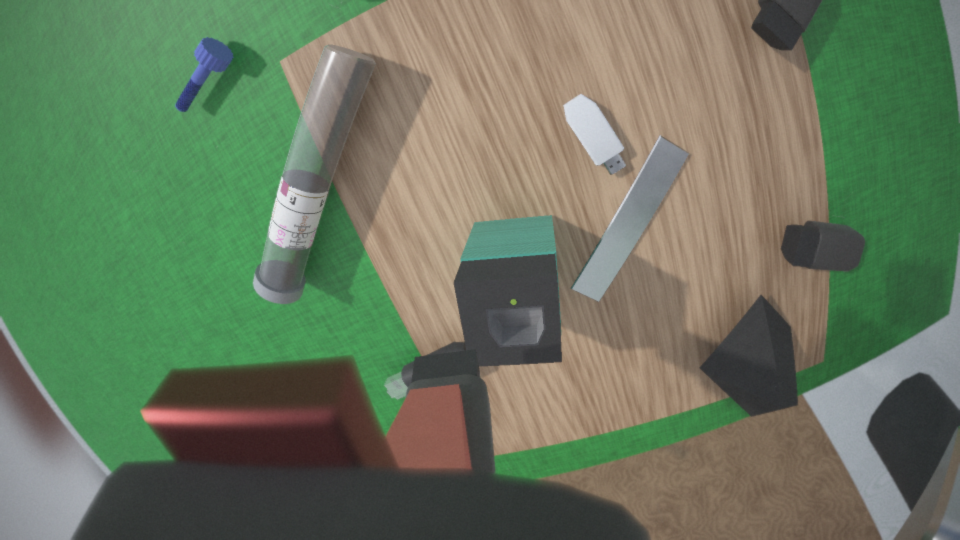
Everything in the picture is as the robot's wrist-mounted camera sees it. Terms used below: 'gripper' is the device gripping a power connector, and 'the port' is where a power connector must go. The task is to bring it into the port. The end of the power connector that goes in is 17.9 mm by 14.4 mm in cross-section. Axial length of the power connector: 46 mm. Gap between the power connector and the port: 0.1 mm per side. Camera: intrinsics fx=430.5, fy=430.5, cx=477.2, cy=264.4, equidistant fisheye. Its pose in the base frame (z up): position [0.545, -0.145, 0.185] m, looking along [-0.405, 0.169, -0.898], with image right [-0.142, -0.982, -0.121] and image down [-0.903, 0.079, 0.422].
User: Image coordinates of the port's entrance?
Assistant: [516, 327]
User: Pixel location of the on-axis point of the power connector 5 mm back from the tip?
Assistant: [449, 382]
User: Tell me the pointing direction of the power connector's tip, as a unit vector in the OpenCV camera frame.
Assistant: [-0.03, -0.43, 0.90]
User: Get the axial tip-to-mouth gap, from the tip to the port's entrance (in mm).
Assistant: 24.5
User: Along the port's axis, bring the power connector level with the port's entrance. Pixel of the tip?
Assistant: [461, 326]
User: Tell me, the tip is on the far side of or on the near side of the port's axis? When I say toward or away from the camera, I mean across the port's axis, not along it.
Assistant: Far side
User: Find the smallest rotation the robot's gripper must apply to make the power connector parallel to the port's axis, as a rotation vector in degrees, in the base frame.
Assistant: [-9, 2, 0]
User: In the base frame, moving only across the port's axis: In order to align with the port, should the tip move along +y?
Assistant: No
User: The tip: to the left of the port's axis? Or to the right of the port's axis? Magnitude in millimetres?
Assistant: 18.5 mm left
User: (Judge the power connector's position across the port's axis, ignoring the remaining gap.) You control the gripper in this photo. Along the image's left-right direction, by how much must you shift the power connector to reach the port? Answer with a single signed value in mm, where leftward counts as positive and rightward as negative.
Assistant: -18.5 mm
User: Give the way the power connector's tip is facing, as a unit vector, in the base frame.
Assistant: [0.03, 0.15, -0.99]
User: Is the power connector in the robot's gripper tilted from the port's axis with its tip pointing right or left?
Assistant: Left
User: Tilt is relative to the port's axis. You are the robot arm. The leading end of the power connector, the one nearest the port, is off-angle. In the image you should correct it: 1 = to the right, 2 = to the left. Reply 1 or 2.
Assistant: 1
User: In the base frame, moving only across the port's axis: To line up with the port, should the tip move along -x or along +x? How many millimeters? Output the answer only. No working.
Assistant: 1.5 mm -x
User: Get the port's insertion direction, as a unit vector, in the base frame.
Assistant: [0.00, 0.00, -1.00]
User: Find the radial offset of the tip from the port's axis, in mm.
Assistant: 18.8
